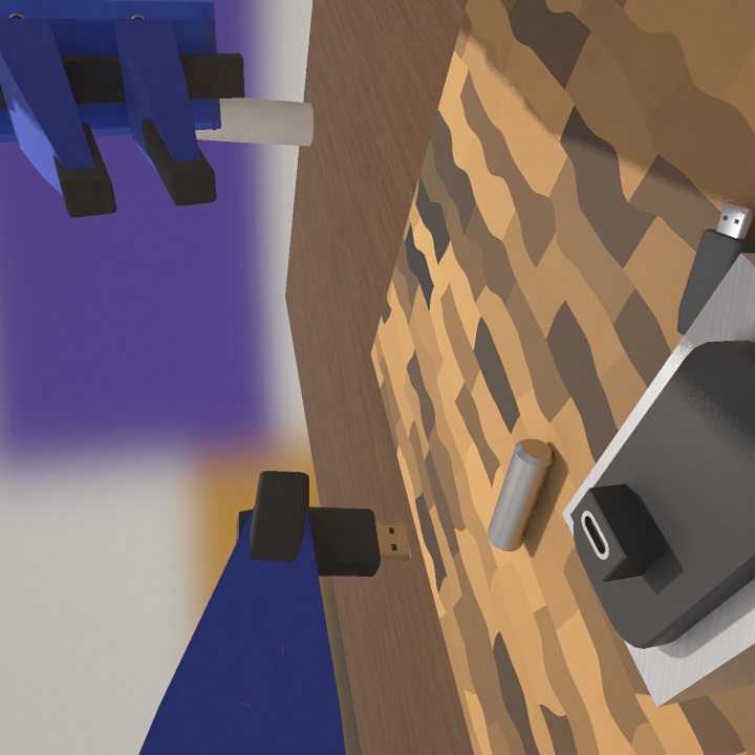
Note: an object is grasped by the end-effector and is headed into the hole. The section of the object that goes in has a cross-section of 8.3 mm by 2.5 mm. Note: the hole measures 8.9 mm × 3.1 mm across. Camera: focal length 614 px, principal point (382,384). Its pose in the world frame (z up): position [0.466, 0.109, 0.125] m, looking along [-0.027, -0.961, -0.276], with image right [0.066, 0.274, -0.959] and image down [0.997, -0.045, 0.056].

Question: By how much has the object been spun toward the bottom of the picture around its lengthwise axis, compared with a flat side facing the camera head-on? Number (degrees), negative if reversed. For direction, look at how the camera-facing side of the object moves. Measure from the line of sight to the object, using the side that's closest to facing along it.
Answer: -30
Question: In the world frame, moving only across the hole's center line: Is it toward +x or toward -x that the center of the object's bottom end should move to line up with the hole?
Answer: +x
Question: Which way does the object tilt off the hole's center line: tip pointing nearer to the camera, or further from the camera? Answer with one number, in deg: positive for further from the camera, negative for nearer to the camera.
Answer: 3
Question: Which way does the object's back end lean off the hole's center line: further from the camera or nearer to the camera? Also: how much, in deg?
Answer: 3° nearer
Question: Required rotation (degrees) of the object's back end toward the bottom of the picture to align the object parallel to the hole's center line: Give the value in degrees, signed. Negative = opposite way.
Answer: 8
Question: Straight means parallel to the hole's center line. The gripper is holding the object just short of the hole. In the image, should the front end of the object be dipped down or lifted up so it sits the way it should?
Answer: up
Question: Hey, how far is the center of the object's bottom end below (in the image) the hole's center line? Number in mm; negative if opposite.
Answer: -4
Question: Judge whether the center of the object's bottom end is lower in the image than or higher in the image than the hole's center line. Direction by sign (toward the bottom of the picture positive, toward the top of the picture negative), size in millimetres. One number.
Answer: -4
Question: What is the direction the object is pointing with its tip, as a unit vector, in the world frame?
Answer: [0.15, -0.02, -0.99]
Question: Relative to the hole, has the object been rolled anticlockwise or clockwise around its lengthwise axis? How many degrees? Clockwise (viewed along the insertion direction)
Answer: 0°
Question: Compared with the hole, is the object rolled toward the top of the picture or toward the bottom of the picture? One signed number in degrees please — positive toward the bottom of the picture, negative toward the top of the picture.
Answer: 0
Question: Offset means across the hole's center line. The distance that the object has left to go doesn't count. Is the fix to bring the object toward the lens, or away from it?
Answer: Toward the lens, 2 mm.
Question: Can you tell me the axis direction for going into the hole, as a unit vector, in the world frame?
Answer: [0.00, 0.00, -1.00]
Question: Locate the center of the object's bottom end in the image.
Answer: (406,542)
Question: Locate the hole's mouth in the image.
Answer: (594,534)
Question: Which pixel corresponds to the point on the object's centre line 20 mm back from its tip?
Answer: (308,540)
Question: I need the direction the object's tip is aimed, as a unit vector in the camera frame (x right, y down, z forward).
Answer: [0.95, 0.09, 0.29]
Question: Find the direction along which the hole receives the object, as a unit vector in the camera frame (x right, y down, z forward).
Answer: [0.96, -0.06, 0.28]
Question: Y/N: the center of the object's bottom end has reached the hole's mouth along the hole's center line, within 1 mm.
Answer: No
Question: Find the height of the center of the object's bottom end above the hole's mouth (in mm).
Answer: 41
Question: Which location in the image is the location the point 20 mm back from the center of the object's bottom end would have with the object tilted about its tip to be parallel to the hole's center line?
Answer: (307,555)
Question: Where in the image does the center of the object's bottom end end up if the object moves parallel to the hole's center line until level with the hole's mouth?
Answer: (585,518)
